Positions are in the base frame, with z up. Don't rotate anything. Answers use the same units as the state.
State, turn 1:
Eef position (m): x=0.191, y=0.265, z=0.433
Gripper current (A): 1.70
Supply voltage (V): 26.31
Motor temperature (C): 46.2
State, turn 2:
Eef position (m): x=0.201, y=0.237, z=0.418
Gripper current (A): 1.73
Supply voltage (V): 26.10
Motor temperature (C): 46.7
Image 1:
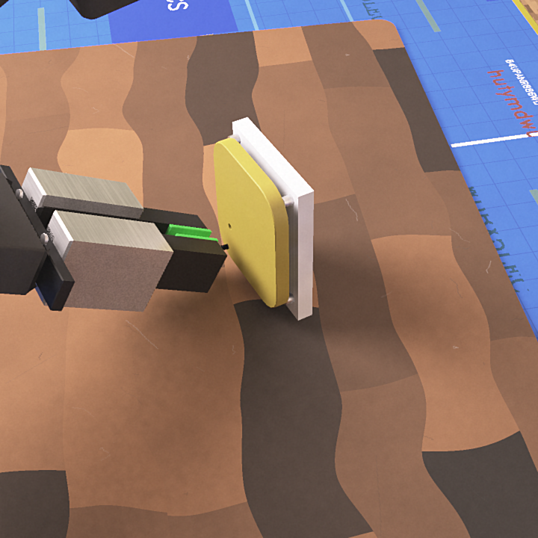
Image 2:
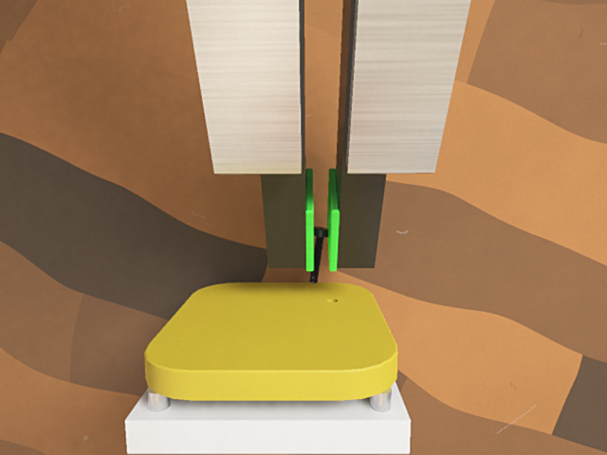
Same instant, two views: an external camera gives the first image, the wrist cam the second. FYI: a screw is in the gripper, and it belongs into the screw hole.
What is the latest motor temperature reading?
46.7 C
